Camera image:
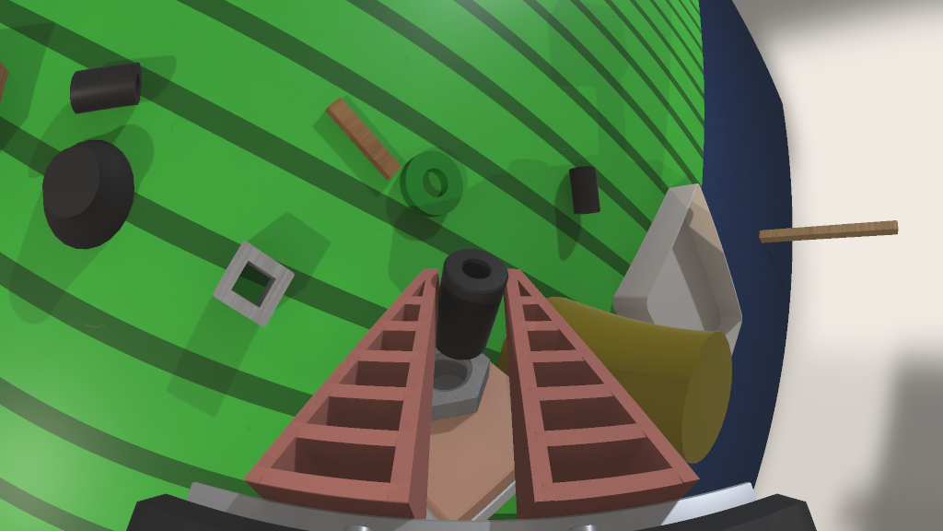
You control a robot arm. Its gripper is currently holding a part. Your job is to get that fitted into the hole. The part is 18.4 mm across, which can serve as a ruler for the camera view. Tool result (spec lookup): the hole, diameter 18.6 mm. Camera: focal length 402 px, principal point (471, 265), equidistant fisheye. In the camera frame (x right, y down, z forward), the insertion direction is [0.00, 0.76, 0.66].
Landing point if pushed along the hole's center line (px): (461, 388)
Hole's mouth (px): (444, 368)
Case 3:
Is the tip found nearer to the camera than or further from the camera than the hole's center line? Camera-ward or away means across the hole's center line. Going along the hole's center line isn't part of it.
Nearer
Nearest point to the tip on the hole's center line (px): (439, 315)
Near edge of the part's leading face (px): (461, 360)
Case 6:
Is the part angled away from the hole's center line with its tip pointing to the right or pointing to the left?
Left
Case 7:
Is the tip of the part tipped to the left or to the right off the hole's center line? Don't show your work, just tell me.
Left
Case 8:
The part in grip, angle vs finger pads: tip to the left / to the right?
Left
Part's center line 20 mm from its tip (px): (470, 294)
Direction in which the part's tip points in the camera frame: [-0.18, 0.75, 0.64]
